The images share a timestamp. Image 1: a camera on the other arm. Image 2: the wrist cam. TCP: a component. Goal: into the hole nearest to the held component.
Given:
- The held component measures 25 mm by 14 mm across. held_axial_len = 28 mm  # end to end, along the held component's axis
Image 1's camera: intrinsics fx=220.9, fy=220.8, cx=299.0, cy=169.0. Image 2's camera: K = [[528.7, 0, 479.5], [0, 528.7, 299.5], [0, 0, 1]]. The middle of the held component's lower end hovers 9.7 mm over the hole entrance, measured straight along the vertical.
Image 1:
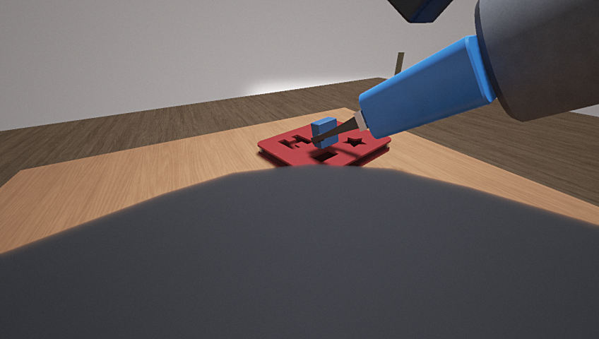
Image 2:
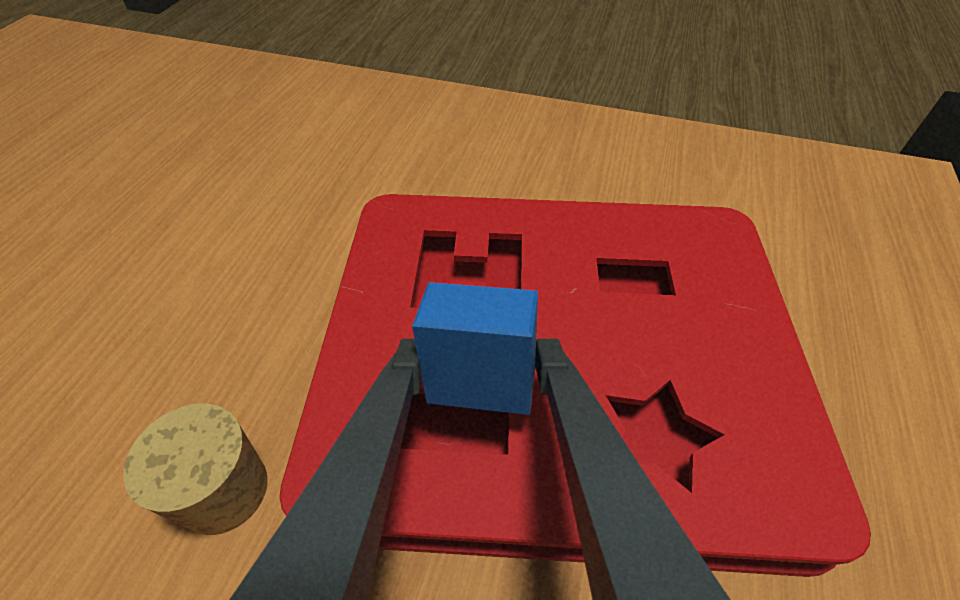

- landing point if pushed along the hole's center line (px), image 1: [326, 152]
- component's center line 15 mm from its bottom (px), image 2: [479, 347]
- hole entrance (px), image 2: [454, 419]

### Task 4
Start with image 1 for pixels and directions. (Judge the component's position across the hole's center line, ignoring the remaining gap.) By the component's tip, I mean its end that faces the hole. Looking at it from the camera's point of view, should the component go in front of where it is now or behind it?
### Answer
front

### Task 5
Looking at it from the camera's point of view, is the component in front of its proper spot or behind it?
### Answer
behind
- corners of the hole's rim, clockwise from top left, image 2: [405, 387], [509, 393], [508, 454], [395, 448]

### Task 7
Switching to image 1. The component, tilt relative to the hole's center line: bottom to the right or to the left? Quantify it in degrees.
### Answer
right, 8°

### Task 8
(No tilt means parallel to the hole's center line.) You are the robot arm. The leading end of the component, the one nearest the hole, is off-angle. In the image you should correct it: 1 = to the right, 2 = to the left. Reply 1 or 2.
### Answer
2

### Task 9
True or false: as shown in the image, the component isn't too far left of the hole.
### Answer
True

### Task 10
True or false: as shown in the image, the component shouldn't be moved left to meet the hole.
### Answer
False
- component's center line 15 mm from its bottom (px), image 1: [324, 131]
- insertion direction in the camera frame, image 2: [0.00, 0.62, 0.78]

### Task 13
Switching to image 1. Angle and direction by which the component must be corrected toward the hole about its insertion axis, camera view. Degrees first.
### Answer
6° counterclockwise

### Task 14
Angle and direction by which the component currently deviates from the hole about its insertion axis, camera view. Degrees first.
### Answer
6° clockwise
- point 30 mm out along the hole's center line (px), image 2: [449, 357]
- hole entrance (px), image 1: [324, 155]

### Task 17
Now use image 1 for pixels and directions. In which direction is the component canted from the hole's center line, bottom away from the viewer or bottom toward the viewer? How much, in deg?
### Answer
toward, 3°

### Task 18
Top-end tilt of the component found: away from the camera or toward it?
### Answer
The top end is tilted 3° away from the camera.
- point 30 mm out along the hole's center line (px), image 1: [325, 130]

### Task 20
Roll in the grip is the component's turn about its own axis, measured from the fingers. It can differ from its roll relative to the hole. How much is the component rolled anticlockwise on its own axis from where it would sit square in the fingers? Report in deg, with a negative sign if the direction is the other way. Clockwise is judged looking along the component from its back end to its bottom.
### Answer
-10
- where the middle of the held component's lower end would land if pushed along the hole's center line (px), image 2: [482, 405]
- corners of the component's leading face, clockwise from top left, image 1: [315, 146], [330, 140], [337, 142], [321, 149]
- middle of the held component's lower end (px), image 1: [326, 144]
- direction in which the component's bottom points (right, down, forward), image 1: [0.17, 0.88, 0.45]
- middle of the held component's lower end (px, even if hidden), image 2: [482, 387]
